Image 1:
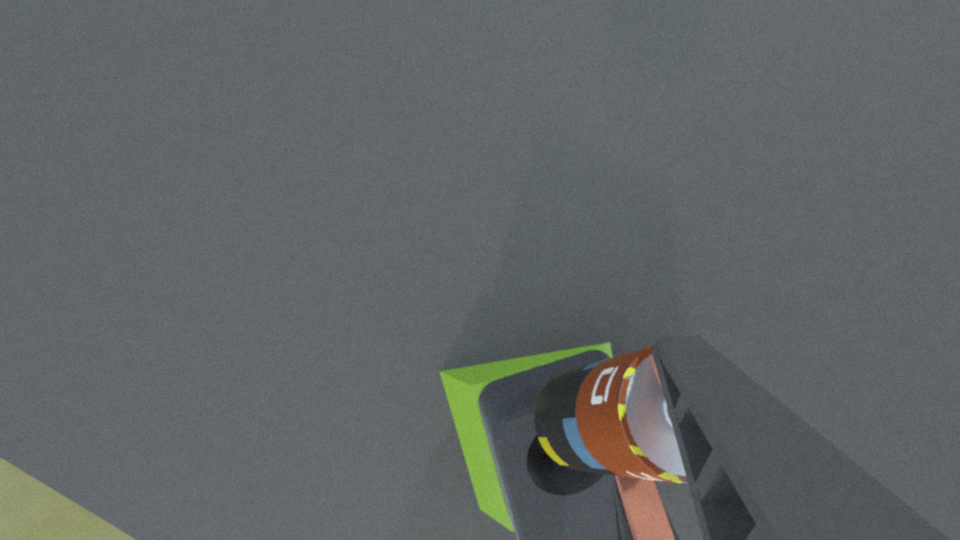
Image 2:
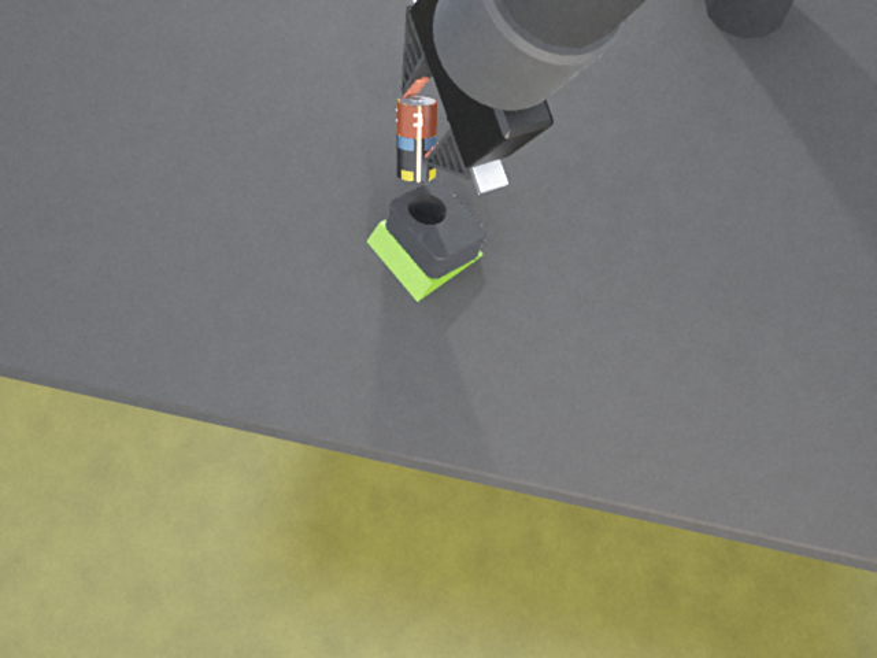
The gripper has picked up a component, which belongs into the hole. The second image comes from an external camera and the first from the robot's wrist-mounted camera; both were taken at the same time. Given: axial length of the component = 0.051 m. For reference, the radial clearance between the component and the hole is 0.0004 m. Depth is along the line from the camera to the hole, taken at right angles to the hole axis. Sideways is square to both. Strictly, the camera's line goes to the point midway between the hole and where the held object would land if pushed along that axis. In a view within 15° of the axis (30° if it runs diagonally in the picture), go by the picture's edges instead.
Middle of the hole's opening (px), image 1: (570, 456)
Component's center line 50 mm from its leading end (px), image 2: (417, 100)
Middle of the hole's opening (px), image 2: (427, 209)

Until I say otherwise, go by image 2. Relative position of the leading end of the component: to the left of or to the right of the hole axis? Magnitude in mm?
Left, 13.8 mm
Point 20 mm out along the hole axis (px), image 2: (433, 190)
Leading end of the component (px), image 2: (416, 175)
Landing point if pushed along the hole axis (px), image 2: (412, 187)
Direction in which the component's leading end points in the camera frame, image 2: [-0.03, 0.88, 0.46]
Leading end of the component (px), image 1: (580, 419)
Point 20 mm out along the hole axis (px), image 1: (595, 499)
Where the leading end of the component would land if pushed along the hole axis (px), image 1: (565, 396)
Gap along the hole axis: 12.8 mm

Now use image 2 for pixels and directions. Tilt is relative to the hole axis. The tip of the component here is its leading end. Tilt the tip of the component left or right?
Left

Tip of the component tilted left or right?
Right

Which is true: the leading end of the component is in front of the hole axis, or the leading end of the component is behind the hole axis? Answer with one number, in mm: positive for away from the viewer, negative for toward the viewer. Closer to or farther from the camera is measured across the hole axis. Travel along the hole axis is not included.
+14.2

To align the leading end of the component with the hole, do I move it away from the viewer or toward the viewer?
Toward

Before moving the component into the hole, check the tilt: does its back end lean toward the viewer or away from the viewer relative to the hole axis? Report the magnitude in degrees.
Away, 28°

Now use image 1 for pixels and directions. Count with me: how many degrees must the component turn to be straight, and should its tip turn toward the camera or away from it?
26 degrees, toward the camera.
